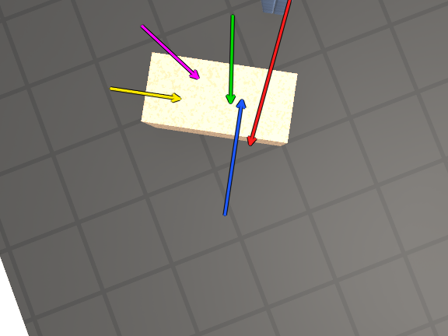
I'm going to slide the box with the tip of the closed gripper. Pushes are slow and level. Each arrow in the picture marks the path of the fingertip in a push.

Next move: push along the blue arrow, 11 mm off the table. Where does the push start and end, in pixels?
From [224, 214] to [241, 100]

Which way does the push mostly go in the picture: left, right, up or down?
up

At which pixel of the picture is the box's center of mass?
[221, 102]

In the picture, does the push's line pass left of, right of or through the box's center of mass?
Right of it

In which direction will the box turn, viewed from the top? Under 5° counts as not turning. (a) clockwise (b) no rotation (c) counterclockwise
c
